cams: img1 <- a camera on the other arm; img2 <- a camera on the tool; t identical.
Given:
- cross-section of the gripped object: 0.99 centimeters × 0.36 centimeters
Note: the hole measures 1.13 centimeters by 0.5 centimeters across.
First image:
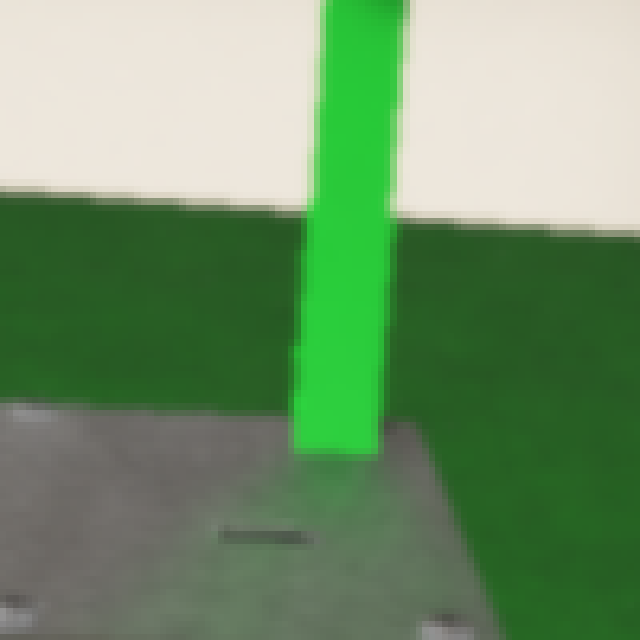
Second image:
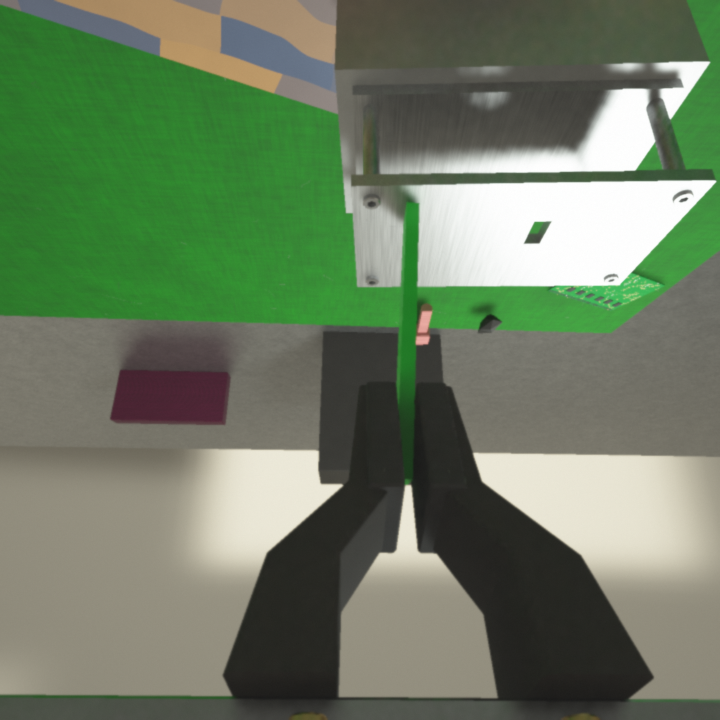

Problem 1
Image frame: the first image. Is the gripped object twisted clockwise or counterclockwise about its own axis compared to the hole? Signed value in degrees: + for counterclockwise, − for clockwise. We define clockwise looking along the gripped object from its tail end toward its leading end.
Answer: -3
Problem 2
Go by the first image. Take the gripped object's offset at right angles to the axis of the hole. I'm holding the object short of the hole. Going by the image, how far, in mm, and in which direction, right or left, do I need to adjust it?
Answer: 7.0 mm, left
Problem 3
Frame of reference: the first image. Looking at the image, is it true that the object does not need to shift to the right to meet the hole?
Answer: Yes
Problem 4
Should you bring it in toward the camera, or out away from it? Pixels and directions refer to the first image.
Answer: In toward the camera
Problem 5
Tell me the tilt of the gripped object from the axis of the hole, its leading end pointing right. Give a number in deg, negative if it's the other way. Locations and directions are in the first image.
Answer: 0
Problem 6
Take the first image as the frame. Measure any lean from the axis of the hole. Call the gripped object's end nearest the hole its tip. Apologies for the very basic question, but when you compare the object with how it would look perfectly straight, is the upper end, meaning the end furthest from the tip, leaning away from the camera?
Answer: Yes
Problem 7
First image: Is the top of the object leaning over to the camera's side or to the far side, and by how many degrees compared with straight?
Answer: To the far side, 4 degrees.
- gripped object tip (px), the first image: (334, 449)
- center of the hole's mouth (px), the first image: (266, 535)
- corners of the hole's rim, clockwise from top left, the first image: (213, 526), (317, 531), (320, 543), (215, 538)
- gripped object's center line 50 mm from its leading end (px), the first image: (364, 20)
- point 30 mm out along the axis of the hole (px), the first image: (283, 256)
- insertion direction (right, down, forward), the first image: [-0.07, 0.94, 0.34]
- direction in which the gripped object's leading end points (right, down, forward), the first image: [-0.07, 0.96, 0.29]
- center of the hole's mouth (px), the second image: (537, 233)
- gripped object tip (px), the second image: (411, 214)
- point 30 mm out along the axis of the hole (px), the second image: (551, 320)
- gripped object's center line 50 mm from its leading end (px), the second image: (405, 376)
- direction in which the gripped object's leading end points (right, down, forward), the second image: [0.07, -0.93, 0.37]
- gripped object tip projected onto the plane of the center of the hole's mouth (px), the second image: (411, 213)
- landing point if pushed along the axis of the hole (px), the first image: (334, 451)
